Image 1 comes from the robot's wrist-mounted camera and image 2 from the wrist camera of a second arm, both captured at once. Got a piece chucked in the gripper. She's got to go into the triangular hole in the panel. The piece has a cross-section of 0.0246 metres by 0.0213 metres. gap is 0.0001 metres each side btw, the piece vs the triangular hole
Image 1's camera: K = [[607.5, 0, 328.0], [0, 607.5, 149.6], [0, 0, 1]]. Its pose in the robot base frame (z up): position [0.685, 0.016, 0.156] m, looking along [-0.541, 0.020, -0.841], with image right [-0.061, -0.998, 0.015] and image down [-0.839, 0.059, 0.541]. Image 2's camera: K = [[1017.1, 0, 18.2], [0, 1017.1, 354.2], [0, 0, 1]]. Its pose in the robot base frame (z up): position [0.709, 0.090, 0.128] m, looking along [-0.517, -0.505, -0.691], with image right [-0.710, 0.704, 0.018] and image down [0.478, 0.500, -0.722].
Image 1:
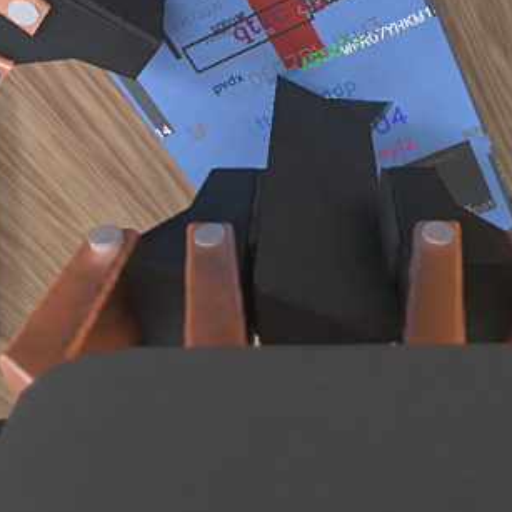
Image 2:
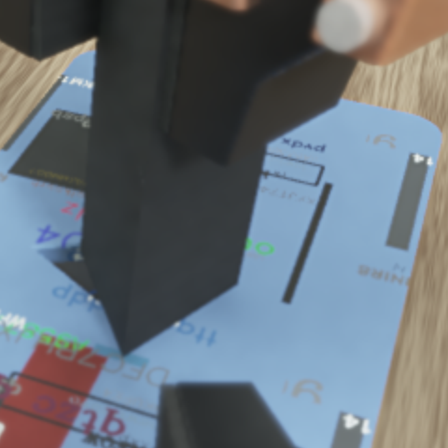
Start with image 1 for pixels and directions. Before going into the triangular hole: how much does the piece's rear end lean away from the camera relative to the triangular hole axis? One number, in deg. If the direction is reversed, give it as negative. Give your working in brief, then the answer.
Tip at (309,119)
50 mm back along its center line: (307,268)
If it were straight, that would be at (306,267)
The difference has a component of 1.2 px further from the camera
At about 4.37 px/mm, that's 1.2 / 4.37 = 0.3 mm
Its rear end leans asin(0.3 / 50) = 0° that way
Answer: 0
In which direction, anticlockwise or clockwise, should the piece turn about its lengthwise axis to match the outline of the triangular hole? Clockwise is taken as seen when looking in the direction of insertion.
Anticlockwise
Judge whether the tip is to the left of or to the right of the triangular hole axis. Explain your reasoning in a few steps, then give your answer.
Tip at (309,119), triangular hole at (339,126)
Gap along the axis ≈ 0.2 mm
Pushed straight in, it lands at (309,119)
Its miss has a component of 29.9 px to the left
Scale that way ≈ 4.19 px/mm
Offset = 29.9 / 4.19 = 7.1 mm
Answer: Left
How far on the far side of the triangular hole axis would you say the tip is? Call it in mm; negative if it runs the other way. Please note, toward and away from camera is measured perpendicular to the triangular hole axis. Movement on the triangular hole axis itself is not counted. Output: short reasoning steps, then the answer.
Image 1: tip at (309,119), triangular hole at (339,126)
Image 2: tip at (146,299), triangular hole at (121,271)
Let g be the gap along the axis, d the offset away from image 1's camera, and s the offset to the right in image 1
s ≈ -7.1 mm
In image 1 it looks -2.1 mm out along the axis: 0.51 g + 0.86 d + 0.04 s = -2.1
In image 2 it looks -3.7 mm out along the axis: 0.78 g + 0.48 d + 0.4 s = -3.7
Solving: g = 0.3 mm, d = -2.3 mm
Answer: -2.3
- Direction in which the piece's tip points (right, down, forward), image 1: [-0.02, -0.55, 0.84]
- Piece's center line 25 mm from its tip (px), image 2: (166,153)
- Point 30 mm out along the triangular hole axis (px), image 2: (141,94)
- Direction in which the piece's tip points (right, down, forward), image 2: [-0.02, 0.73, 0.69]
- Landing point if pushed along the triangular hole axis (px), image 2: (146,300)
